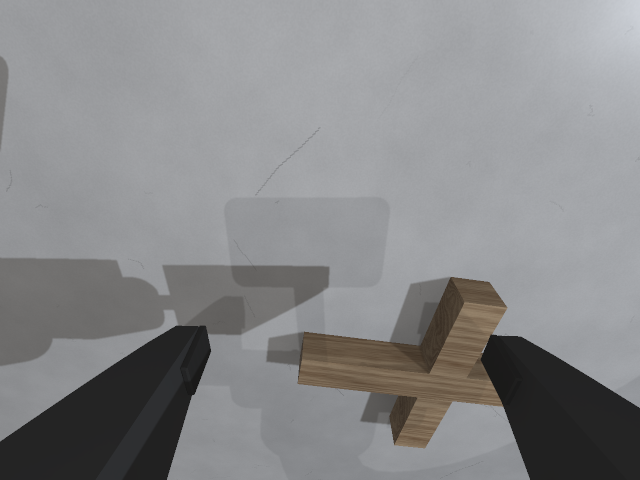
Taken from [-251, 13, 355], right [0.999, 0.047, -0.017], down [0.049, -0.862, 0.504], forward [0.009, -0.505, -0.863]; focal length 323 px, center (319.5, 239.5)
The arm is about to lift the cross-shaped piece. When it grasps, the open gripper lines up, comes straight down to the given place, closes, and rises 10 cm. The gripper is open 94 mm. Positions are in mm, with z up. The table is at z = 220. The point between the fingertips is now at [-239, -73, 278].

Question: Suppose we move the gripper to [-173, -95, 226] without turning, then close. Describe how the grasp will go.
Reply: It's held firmly, and lifts cleanly.
